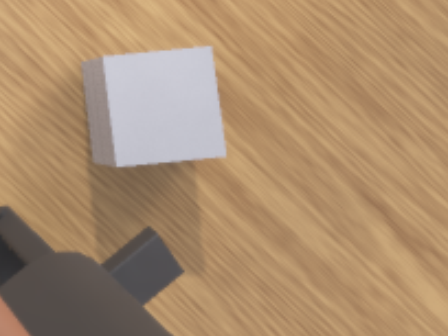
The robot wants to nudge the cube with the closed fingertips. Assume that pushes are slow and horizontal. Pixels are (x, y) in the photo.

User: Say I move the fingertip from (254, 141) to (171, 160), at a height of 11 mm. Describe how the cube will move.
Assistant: It slides, and turns clockwise by about 45° (seen from above).
